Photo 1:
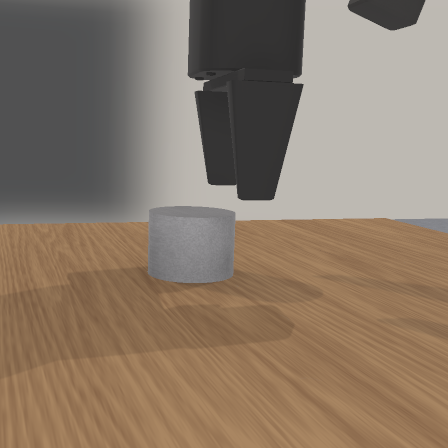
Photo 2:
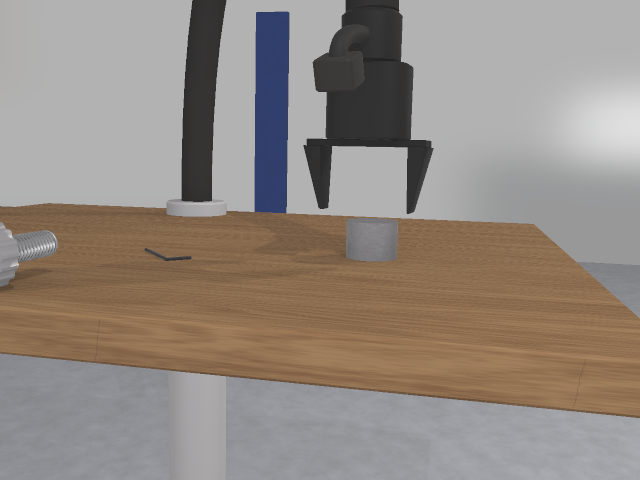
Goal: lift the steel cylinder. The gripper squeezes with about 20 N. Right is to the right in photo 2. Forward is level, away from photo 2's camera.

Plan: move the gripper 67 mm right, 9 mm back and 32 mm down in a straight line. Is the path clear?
No.
